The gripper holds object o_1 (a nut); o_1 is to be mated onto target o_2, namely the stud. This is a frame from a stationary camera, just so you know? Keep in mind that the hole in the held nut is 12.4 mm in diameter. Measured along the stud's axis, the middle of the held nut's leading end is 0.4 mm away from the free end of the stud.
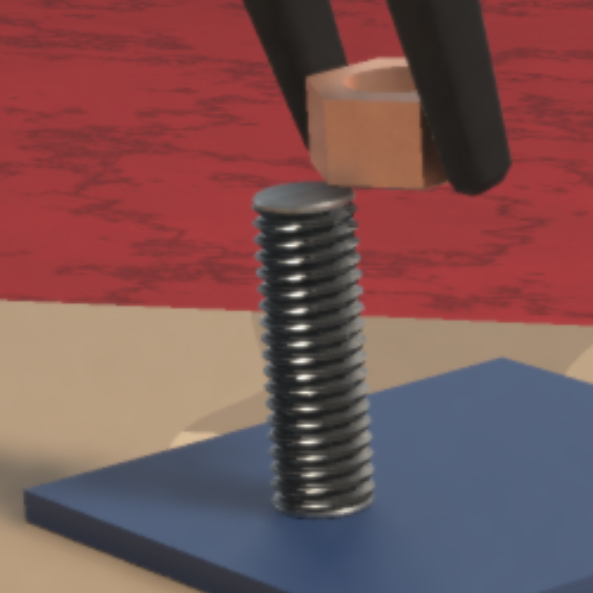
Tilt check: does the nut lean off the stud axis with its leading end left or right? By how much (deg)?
1 degree left
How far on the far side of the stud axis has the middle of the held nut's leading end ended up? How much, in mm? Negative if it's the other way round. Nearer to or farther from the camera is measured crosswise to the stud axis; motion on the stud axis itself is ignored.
+7.6
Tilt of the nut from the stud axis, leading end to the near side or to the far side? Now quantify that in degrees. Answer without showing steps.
1 degree to the far side
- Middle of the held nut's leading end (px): (403, 167)
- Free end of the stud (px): (303, 193)
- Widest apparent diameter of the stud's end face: 103 px
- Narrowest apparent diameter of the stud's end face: 25 px
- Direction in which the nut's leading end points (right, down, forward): [0.08, 0.95, 0.30]
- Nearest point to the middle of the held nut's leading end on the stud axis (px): (303, 190)
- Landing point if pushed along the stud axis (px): (403, 170)
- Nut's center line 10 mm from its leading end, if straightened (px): (397, 80)
